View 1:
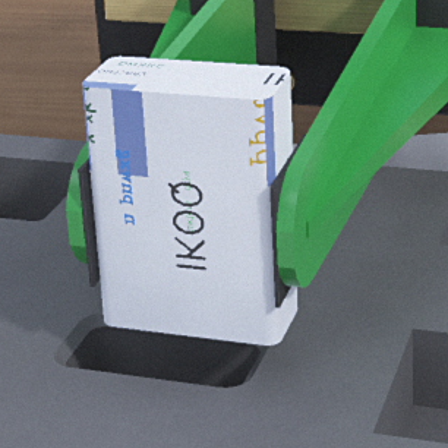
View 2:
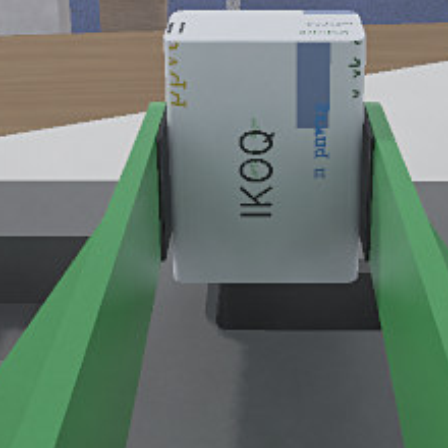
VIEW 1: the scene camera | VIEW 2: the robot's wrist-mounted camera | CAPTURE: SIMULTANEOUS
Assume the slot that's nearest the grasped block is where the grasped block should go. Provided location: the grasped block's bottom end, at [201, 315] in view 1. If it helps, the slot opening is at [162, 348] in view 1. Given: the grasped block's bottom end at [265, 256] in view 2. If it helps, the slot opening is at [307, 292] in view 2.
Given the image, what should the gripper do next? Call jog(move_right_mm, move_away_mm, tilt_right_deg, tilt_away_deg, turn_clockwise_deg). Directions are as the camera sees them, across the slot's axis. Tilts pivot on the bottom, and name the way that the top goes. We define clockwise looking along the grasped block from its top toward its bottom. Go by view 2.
jog(8.2, 0.4, 0, 0, 0)
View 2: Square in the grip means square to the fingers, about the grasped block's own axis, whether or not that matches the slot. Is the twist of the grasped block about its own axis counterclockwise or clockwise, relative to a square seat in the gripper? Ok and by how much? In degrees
0°
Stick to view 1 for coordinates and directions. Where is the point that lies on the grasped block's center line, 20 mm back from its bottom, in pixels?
[195, 218]
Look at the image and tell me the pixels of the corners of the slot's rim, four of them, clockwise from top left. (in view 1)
[93, 316], [263, 336], [237, 383], [59, 359]
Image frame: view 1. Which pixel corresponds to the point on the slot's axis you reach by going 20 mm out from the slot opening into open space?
[155, 254]
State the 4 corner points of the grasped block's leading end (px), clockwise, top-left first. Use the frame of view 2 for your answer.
[181, 232], [350, 232], [359, 283], [172, 284]
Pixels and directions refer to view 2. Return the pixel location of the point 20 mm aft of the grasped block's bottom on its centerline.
[265, 163]
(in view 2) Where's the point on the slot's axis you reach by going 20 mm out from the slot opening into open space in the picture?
[309, 201]
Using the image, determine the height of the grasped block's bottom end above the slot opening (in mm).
8
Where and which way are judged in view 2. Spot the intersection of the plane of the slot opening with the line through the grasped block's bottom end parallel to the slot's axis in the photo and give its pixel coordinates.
[265, 292]
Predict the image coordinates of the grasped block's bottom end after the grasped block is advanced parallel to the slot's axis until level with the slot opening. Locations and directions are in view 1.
[203, 352]
